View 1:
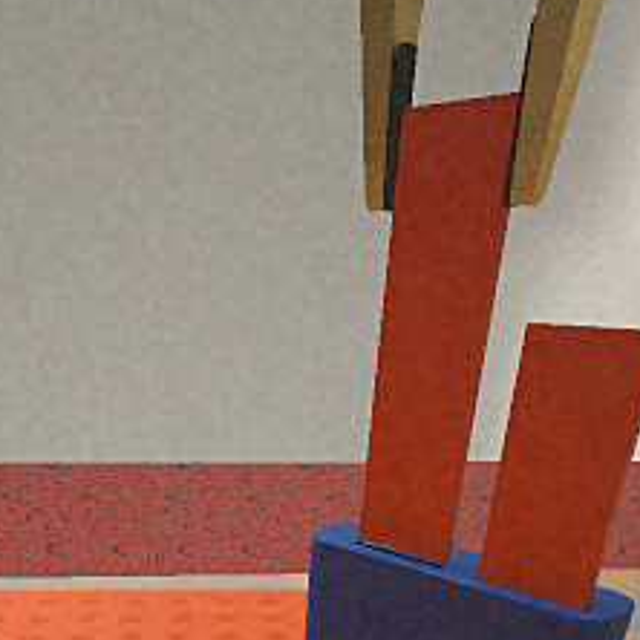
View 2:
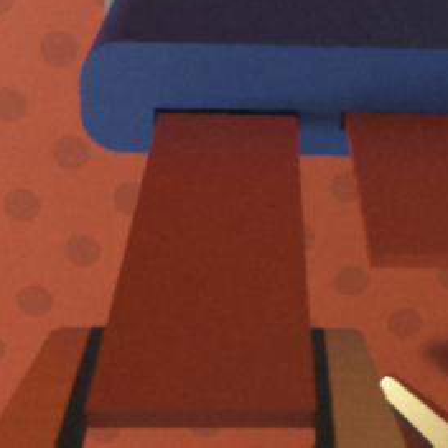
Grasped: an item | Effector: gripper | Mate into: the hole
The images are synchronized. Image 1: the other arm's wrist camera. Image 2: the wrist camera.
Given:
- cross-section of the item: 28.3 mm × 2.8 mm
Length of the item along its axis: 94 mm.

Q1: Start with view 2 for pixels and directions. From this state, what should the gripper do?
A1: It's lined up and straight, so slide it straight in.
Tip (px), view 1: (402, 549)
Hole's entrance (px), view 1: (400, 553)
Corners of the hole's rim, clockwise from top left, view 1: (354, 542), (362, 540), (449, 565), (441, 568)
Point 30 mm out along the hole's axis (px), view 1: (416, 436)
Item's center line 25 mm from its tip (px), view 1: (415, 452)
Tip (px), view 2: (227, 120)
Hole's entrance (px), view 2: (227, 119)
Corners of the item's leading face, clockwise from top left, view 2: (158, 112), (296, 115), (296, 127), (158, 125)
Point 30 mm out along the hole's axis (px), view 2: (221, 184)
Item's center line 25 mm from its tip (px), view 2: (223, 173)
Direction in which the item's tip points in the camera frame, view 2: [-0.06, -0.30, 0.95]
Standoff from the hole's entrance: 1 mm
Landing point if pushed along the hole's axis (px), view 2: (228, 118)
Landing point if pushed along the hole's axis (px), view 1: (401, 553)
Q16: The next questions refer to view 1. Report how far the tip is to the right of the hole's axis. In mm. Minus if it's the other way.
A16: 0
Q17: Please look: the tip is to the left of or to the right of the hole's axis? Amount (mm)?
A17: 0 mm
